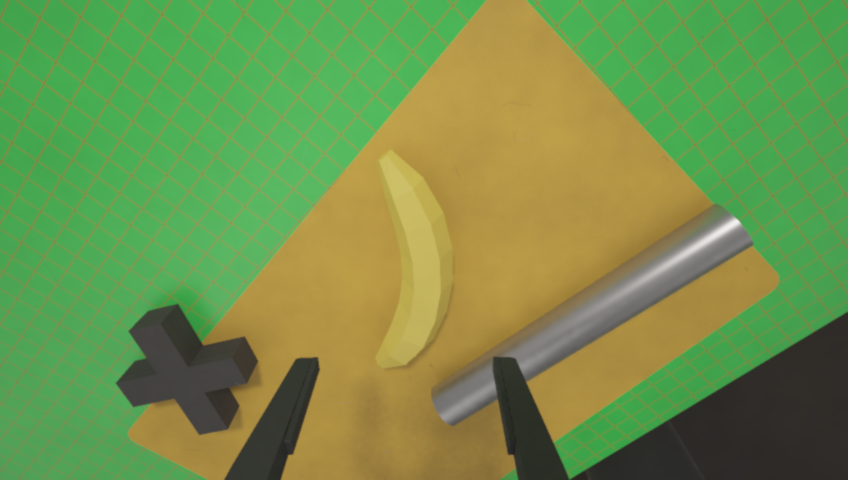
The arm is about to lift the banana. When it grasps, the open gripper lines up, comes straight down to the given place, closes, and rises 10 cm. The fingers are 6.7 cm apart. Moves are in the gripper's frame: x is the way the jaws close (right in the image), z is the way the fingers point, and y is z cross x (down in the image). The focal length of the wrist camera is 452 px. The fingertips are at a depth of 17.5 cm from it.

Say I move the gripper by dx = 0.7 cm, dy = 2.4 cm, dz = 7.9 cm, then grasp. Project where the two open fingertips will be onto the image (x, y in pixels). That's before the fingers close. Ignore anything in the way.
(366, 300) and (485, 299)

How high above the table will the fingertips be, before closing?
3.3 cm

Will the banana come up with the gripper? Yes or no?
No

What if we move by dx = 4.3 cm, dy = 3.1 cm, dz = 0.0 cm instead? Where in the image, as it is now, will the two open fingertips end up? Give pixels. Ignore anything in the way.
(429, 420) and (591, 420)

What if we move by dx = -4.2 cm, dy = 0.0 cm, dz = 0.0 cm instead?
(211, 362) and (383, 362)

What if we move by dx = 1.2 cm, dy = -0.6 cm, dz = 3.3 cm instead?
(360, 301) and (511, 301)

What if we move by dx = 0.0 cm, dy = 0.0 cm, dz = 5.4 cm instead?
(343, 288) and (478, 287)

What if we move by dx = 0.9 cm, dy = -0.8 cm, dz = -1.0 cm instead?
(335, 365) and (522, 364)

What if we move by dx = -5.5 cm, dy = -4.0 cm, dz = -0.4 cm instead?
(142, 279) and (337, 278)

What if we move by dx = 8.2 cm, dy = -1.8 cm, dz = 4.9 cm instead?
(513, 259) and (658, 259)
